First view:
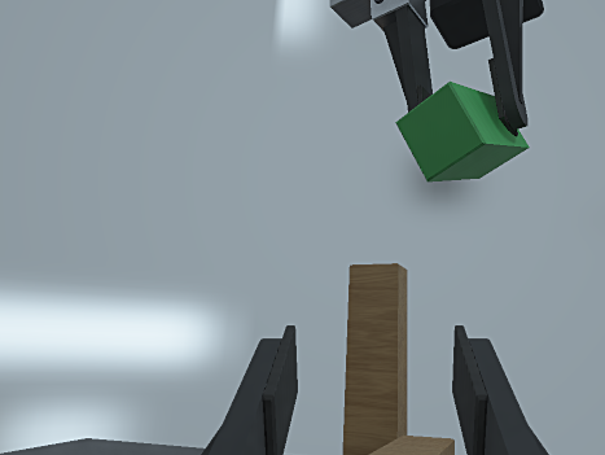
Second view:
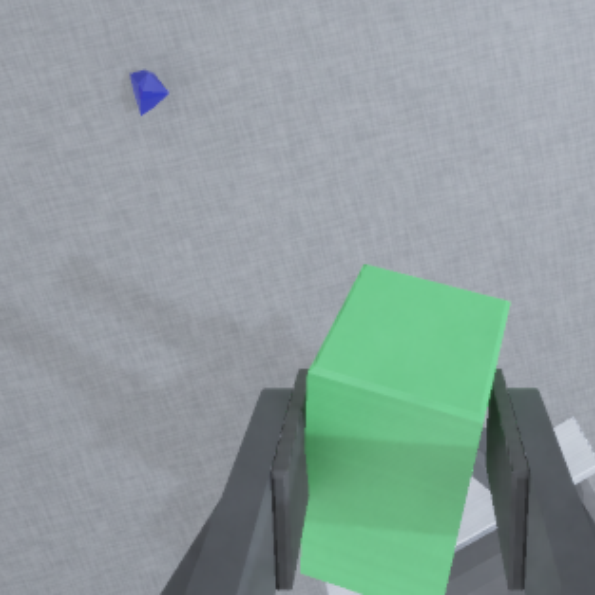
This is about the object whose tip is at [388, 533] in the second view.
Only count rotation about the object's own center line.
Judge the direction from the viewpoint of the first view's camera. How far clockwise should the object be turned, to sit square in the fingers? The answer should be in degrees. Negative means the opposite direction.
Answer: 15.8
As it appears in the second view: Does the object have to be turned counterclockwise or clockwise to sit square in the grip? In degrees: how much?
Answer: 15.8° counterclockwise
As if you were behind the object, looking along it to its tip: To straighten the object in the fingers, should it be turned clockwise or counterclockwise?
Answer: Counterclockwise
